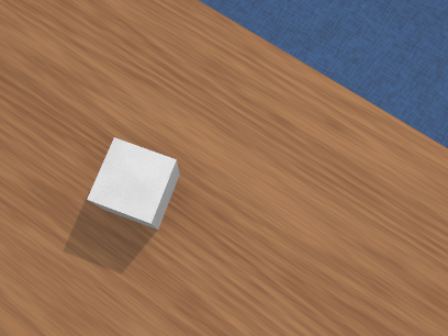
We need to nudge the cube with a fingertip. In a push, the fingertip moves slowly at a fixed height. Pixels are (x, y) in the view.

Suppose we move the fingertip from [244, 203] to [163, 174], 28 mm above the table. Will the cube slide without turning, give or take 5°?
No
